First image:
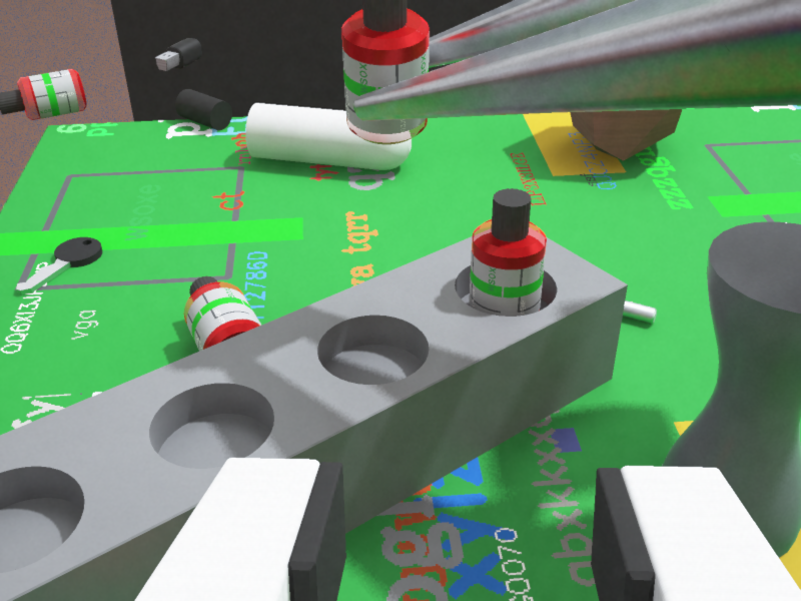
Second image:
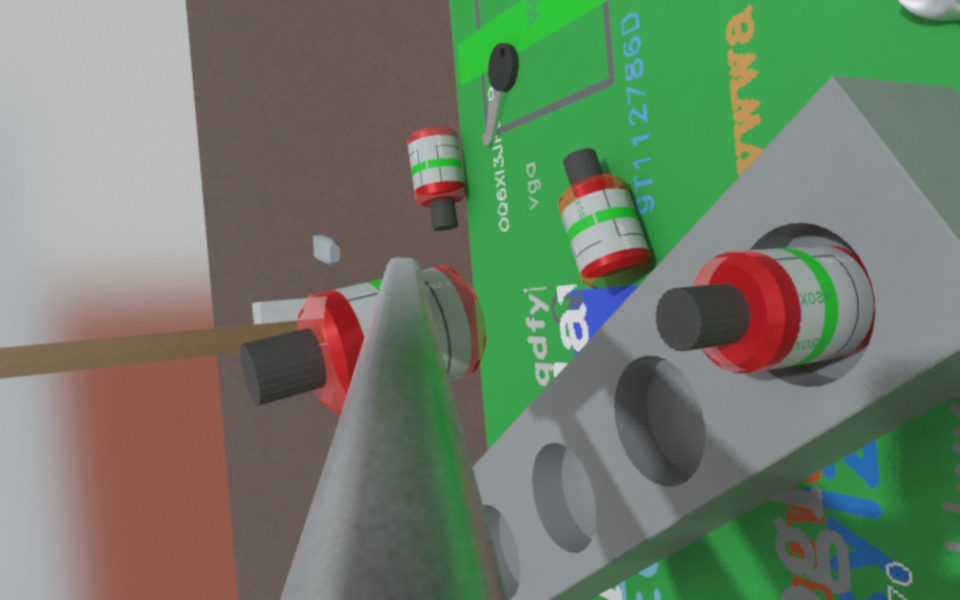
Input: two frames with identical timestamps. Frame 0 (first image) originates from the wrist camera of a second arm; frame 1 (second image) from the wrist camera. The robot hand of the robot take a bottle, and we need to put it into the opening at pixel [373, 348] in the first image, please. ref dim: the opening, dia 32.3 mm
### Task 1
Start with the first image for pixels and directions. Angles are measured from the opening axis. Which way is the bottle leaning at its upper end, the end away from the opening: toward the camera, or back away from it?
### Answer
Toward the camera
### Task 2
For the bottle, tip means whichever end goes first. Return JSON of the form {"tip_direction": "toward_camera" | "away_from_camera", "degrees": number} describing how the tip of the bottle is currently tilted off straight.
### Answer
{"tip_direction": "away_from_camera", "degrees": 8.0}
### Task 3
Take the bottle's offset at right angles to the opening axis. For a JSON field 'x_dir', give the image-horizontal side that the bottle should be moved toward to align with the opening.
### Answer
left
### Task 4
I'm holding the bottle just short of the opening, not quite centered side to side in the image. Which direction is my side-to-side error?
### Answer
Rightward.
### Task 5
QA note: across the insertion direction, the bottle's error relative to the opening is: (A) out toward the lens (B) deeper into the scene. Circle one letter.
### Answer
B
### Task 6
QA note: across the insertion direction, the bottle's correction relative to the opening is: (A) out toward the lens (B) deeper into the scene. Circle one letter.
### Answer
A
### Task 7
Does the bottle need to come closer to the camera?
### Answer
Yes.
